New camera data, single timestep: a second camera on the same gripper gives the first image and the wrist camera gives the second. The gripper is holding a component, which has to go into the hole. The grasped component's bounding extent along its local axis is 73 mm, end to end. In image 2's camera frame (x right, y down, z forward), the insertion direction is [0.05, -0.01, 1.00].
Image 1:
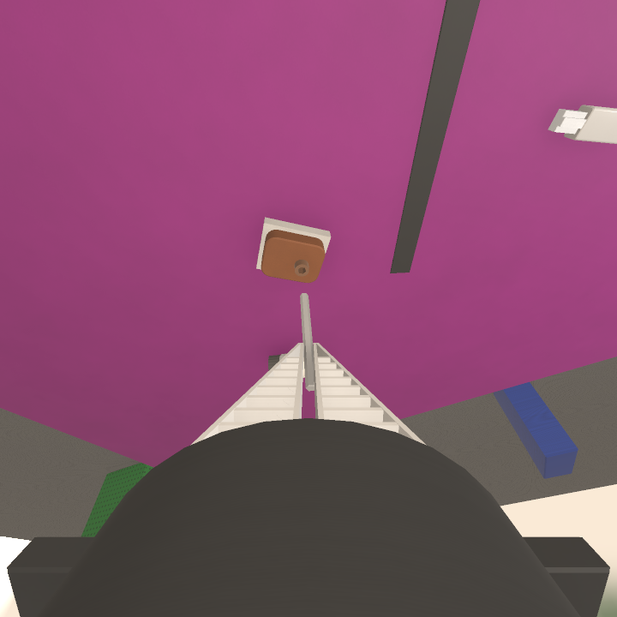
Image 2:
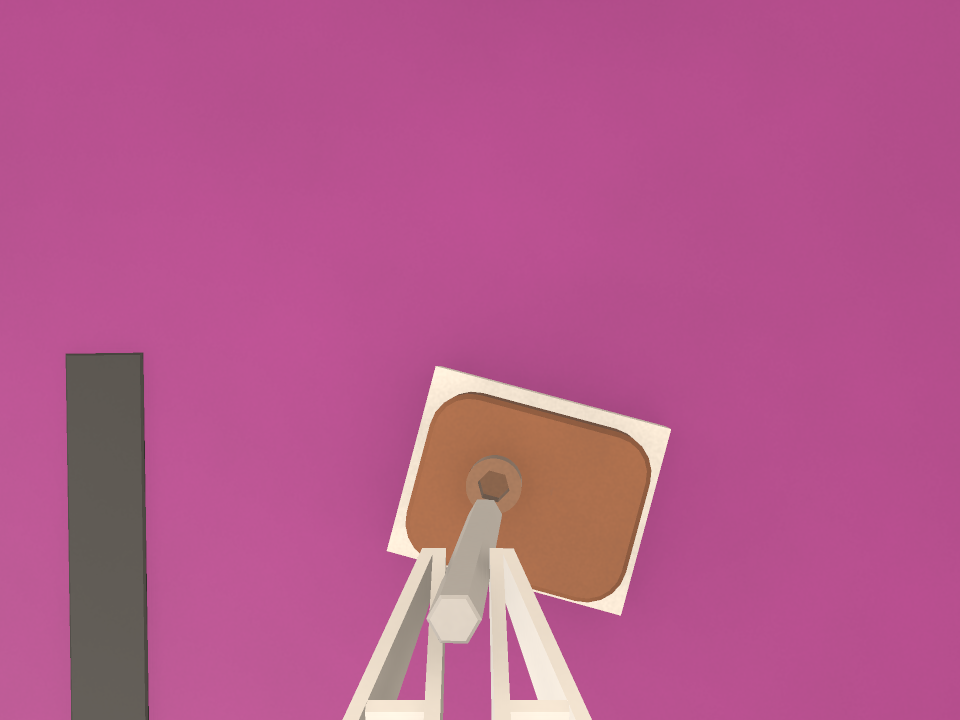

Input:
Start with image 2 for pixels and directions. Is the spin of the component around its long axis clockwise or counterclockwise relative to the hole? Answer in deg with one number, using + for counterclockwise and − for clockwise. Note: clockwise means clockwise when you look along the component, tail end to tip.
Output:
15

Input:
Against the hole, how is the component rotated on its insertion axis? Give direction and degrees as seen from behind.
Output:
Anticlockwise 15°

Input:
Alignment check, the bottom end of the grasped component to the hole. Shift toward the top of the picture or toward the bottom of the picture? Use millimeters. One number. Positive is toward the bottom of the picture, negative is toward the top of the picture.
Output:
-1

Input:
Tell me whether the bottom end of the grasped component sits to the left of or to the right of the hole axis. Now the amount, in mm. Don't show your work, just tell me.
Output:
0 mm
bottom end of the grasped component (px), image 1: (304, 295)
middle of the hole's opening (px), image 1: (301, 270)
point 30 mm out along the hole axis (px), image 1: (303, 295)
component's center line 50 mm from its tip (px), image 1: (308, 352)
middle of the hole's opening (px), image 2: (493, 486)
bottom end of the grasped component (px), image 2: (485, 513)
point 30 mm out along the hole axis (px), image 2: (487, 507)
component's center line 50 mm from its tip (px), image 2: (467, 574)
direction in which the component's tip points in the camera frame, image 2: [0.05, -0.01, 1.00]
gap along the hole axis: 31 mm
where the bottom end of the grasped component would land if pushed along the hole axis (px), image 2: (492, 490)
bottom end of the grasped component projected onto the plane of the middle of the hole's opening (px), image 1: (302, 269)
